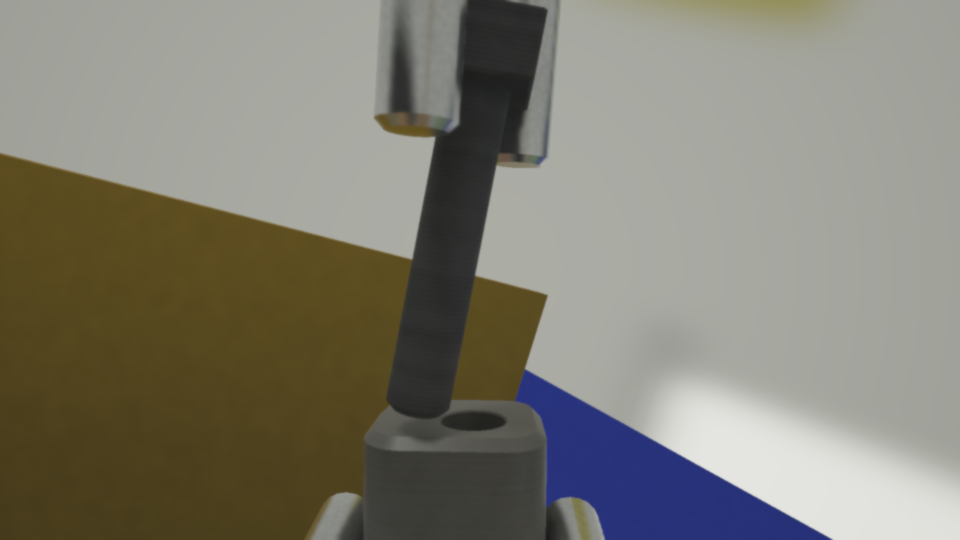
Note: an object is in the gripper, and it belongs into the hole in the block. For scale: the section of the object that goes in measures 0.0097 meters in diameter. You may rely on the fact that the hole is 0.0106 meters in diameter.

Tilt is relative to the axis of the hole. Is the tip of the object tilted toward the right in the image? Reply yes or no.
no
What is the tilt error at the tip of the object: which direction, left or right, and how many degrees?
Left, 10°
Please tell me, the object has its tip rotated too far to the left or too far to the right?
Too far to the left.
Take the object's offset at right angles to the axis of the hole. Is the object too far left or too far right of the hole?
left
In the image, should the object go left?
No
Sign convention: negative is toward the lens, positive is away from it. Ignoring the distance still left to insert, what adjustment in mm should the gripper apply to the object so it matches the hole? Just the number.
5.3
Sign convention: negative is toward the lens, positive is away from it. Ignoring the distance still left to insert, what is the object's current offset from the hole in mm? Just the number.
-5.3
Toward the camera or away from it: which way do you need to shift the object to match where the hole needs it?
Away
